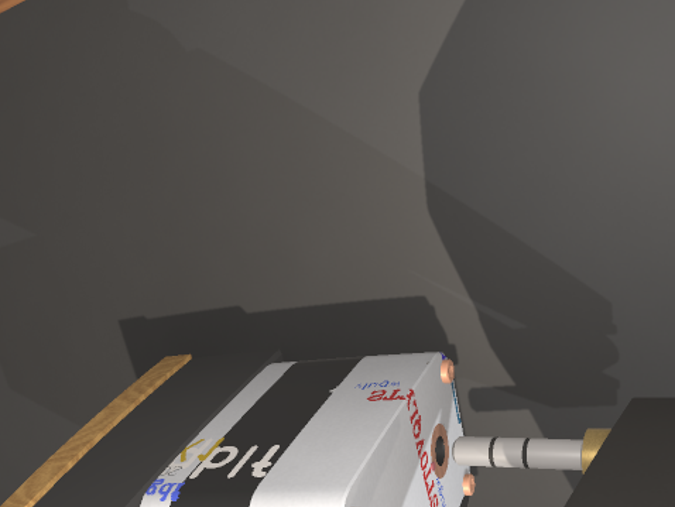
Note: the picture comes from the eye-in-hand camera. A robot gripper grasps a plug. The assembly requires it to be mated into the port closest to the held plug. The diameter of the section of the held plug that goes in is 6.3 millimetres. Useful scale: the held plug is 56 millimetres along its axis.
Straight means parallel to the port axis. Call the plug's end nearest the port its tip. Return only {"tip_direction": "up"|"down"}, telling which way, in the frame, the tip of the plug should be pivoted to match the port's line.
{"tip_direction": "down"}
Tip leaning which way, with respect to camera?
Away from the camera.
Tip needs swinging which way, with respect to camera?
Toward the camera.
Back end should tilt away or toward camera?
away
